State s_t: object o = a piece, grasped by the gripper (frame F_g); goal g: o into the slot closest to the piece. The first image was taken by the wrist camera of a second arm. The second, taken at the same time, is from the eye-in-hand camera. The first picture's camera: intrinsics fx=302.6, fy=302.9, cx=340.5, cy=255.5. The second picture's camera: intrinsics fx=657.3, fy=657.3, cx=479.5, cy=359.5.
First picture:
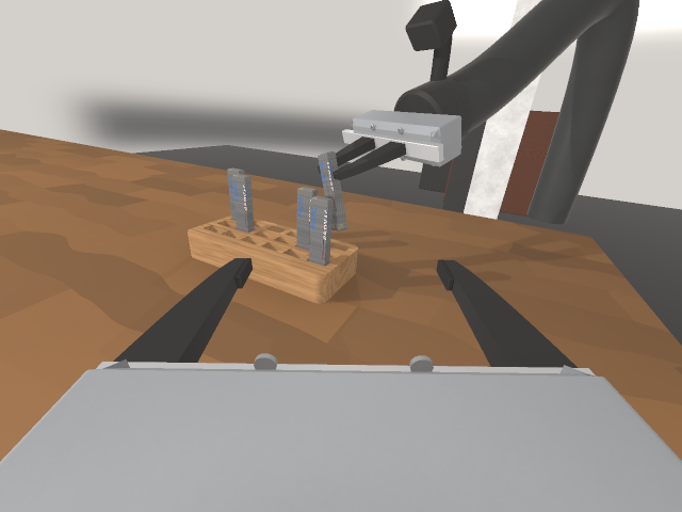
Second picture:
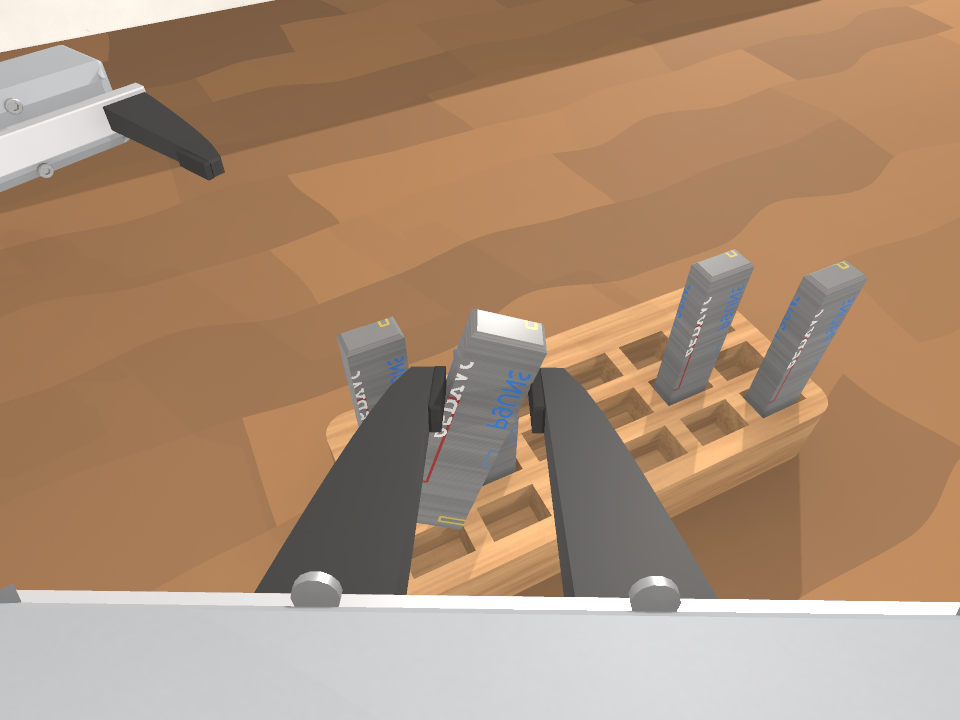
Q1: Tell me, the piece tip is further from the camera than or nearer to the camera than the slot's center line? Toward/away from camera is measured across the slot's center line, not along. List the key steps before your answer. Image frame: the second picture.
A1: The second picture: bottom at (432, 513), slot at (436, 546)
The first picture: bottom at (339, 229), slot at (338, 246)
Let g be the gap along the axis, d the offset away from the second picture's camera, and s the offset to the right in the second picture
s ≈ -0.2 mm
In the second picture it looks 7.8 mm out along the axis: 0.44 g + 0.9 d = 7.8
In the first picture it looks 14.0 mm out along the axis: 0.91 g - 0.29 d + 0.28 s = 14.0
Solving: g = 15.8 mm, d = 1.0 mm
Final answer: further

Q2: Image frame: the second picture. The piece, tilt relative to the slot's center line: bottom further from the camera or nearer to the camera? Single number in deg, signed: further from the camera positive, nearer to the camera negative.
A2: -2

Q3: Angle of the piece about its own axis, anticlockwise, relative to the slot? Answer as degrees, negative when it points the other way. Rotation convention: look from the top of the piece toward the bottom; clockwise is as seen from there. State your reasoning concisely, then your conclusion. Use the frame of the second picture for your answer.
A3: Across its bottom, its midline runs from (407, 509) to (456, 517)
Matched to the slot, that would run from (408, 519) to (454, 507)
So it's rolled about 27° clockwise
Final answer: -27

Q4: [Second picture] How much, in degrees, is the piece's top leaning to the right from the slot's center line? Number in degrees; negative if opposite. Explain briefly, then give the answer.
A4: Bottom at (432, 513)
50 mm back along its center line: (491, 370)
If it were straight, that would be at (416, 380)
The difference has a component of 76.9 px to the right
At about 5.35 px/mm, that's 76.9 / 5.35 = 14.4 mm
Its top leans asin(14.4 / 50) = 17° that way, so its bottom points to the left
Final answer: 17

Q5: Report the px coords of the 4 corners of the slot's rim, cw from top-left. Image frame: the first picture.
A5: (327, 246), (333, 242), (350, 247), (344, 251)

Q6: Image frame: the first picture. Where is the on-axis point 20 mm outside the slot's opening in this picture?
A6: (340, 224)

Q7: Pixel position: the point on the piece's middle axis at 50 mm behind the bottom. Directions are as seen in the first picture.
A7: (328, 167)

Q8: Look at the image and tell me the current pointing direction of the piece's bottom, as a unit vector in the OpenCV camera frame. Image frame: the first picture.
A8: [0.17, 0.95, 0.26]

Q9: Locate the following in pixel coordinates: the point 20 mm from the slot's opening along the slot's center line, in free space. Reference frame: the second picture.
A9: (432, 508)

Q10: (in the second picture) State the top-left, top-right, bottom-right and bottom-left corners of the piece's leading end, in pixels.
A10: (408, 498), (457, 506), (456, 528), (406, 520)

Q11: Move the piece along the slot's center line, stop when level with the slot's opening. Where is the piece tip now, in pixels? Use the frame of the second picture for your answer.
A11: (435, 543)

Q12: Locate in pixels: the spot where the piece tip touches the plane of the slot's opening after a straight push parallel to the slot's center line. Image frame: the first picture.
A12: (338, 247)

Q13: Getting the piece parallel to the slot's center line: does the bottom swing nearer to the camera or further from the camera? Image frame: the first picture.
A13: further

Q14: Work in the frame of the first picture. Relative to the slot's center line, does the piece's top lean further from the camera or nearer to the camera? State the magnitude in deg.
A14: further, 10 degrees
